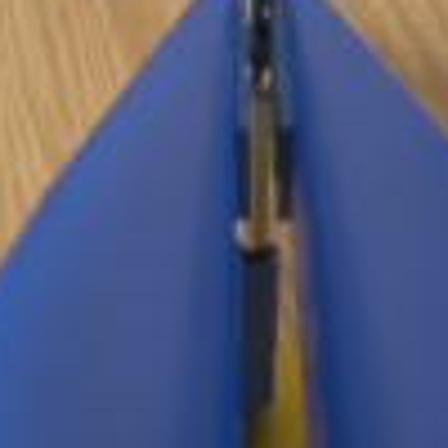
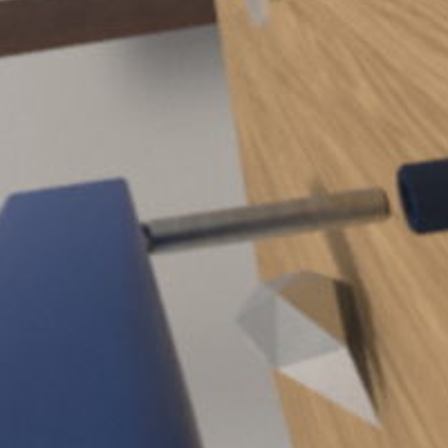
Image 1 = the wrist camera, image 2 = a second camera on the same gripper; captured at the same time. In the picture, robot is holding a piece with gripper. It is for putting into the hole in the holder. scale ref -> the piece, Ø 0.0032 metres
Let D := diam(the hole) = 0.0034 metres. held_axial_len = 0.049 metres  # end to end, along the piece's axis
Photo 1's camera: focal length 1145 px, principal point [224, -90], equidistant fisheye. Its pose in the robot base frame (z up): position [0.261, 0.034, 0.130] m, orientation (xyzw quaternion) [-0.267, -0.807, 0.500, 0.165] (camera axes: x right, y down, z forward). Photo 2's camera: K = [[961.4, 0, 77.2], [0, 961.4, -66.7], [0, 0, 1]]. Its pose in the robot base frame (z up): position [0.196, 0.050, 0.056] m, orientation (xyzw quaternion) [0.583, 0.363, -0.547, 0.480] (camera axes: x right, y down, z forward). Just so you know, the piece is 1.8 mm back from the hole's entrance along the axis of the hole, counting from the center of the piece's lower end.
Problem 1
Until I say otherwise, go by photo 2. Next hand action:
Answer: It's lined up and straight, so slide it straight in.
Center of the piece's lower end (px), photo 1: [254, 241]
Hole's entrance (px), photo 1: [254, 252]
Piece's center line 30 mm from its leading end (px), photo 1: [258, 29]
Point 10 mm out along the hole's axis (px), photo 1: [255, 189]
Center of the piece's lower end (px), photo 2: [386, 203]
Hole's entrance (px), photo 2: [405, 200]
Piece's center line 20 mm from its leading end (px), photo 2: [170, 234]
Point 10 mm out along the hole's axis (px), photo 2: [297, 216]
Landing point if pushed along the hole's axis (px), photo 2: [406, 200]
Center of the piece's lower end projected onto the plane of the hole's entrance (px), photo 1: [254, 252]
